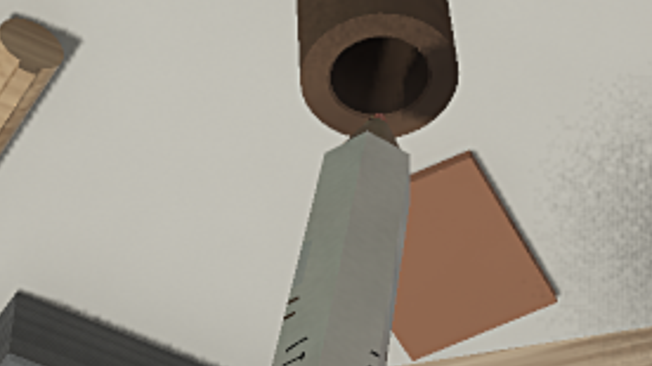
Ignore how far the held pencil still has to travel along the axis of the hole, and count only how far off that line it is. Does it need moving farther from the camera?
No.
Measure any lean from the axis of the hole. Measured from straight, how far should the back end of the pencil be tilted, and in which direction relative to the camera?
15°, away from the camera
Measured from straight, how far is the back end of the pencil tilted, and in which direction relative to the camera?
15°, toward the camera
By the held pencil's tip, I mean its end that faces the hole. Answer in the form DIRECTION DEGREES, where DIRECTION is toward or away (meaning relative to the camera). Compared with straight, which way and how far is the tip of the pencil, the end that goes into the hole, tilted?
away 15
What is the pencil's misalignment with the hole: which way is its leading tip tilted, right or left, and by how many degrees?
Right, 7 degrees
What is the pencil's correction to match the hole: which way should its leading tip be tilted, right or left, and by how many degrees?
Left, 7 degrees
